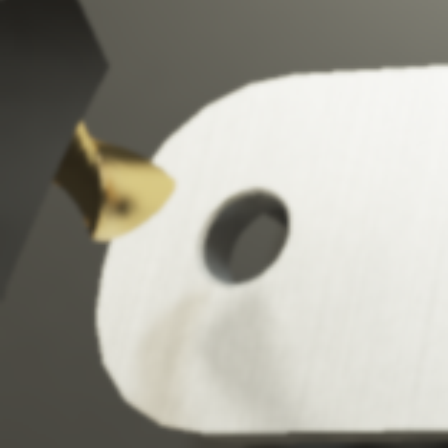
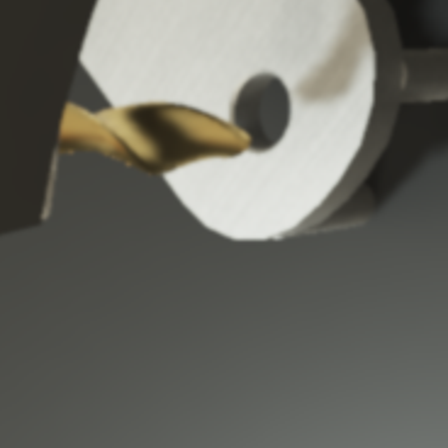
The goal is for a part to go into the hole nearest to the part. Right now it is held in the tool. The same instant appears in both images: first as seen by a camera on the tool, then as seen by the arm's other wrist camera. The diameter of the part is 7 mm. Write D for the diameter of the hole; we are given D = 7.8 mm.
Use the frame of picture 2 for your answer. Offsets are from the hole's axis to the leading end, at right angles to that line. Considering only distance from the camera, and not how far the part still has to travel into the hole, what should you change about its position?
Move it farther from the camera
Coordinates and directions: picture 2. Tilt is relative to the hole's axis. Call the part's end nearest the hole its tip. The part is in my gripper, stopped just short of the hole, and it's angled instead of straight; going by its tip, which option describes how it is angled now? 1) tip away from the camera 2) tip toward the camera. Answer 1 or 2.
2
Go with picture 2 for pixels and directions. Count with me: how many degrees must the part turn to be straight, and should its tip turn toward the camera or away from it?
5.2 degrees, away from the camera.
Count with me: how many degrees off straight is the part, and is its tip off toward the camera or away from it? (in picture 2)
5.2 degrees, toward the camera.
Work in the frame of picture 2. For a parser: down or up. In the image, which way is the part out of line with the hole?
down
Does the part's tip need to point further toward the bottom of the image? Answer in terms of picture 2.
No
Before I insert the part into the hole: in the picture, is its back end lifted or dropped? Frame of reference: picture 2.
Lifted
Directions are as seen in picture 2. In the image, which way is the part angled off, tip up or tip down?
Tip down
